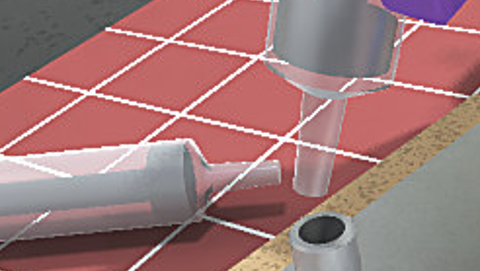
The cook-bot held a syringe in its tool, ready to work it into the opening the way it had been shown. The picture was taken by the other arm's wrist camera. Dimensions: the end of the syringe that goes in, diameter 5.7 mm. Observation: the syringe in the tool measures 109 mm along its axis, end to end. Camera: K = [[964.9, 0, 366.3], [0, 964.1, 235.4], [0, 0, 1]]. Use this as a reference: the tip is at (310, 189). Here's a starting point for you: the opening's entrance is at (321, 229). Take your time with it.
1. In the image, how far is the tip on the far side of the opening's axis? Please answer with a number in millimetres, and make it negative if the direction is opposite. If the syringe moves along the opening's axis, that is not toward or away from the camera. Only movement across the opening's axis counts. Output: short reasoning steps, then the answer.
Tip at (310, 189), opening at (321, 229)
Gap along the axis ≈ 3.6 mm
Pushed straight in, it lands at (314, 210)
Its miss has a component of 19.9 px farther from the camera
Scale that way ≈ 4.29 px/mm
Offset = 19.9 / 4.29 = 4.6 mm
Answer: 4.6
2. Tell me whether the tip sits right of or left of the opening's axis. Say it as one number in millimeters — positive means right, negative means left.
-0.6
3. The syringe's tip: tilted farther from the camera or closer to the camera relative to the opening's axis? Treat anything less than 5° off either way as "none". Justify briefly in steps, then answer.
If it were straight, the syringe would be seen about 57° from end-on
It's seen about 65° from end-on
Its upper end leans 65 - 57 = 8° farther from the camera, so its tip points closer to the camera
Answer: closer
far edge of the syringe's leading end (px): (308, 182)
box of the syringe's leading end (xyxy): [293, 181, 326, 197]
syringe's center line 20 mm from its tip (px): (333, 45)
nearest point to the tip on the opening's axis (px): (317, 207)
